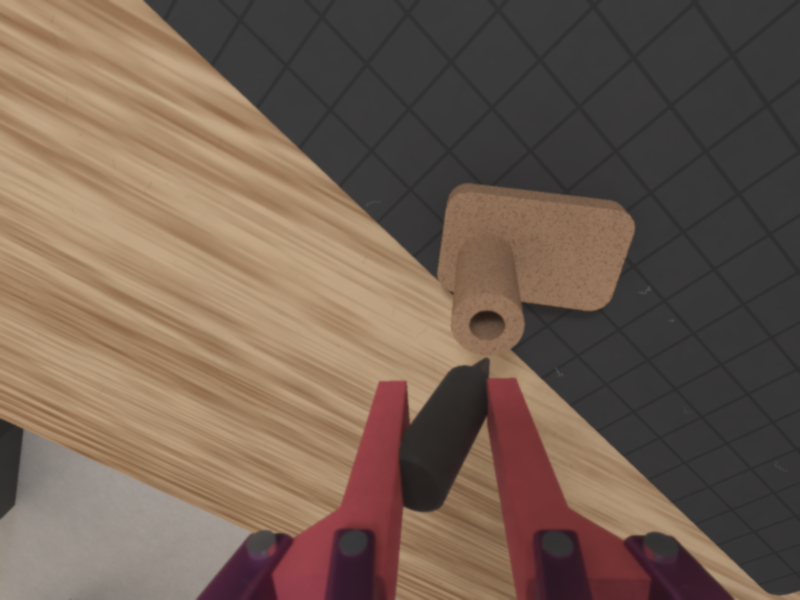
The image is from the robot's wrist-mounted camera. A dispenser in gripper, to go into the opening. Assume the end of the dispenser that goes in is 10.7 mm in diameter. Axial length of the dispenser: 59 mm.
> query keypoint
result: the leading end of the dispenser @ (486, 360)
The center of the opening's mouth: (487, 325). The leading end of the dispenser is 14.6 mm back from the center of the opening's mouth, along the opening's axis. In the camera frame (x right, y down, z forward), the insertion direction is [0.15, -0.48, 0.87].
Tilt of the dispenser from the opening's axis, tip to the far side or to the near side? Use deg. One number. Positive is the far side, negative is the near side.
8
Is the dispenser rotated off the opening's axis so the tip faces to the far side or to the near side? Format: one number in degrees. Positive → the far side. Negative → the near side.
8
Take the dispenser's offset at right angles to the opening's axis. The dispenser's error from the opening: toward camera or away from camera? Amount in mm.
Away from camera, 4 mm.
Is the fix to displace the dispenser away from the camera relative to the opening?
No
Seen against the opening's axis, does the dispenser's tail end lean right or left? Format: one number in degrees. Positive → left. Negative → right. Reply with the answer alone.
16
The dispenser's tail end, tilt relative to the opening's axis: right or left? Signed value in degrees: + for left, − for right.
16
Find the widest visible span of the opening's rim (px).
36
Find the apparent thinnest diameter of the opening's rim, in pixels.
30
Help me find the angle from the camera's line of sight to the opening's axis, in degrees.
32
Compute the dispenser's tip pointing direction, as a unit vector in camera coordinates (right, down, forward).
[0.43, -0.35, 0.83]
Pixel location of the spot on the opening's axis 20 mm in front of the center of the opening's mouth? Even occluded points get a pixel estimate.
(488, 360)
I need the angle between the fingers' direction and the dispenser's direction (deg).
21
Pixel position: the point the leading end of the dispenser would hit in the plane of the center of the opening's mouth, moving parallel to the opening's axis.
(486, 335)
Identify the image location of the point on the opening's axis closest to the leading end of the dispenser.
(487, 350)
